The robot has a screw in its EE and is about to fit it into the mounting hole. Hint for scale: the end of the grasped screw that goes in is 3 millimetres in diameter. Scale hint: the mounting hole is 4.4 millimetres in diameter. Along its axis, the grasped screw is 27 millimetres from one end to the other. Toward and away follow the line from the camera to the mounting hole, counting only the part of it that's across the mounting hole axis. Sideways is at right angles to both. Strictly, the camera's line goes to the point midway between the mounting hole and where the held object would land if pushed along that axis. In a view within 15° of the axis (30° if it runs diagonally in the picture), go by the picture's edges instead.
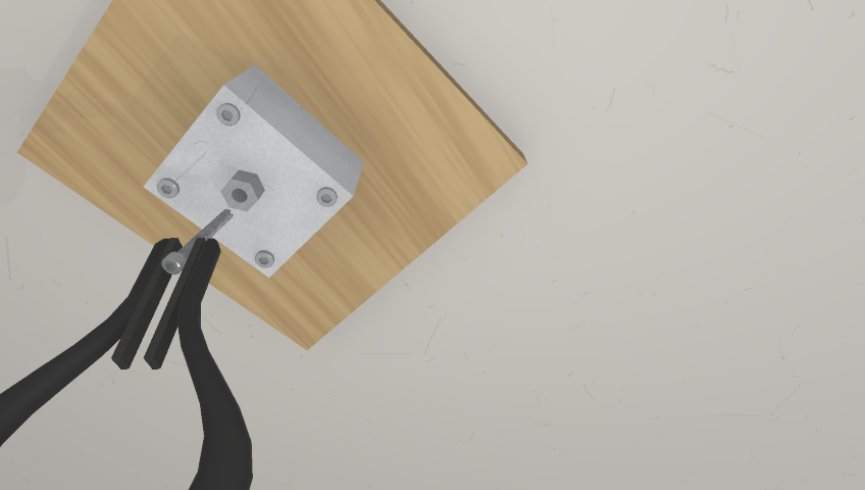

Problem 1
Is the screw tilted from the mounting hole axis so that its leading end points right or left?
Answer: Right
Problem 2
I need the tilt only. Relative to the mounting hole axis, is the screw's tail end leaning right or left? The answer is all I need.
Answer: Left
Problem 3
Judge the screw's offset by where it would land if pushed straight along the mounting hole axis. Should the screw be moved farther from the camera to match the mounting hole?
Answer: No
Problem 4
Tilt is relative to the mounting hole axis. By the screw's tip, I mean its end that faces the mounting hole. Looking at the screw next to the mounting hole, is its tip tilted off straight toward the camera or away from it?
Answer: Its tip is tilted off toward the camera.
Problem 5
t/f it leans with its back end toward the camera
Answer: false
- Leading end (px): (228, 213)
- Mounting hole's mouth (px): (239, 195)
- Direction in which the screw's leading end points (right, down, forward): [0.14, -0.51, 0.85]
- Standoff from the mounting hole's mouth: 6.5 mm
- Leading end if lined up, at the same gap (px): (231, 205)
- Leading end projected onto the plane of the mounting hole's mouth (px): (236, 203)
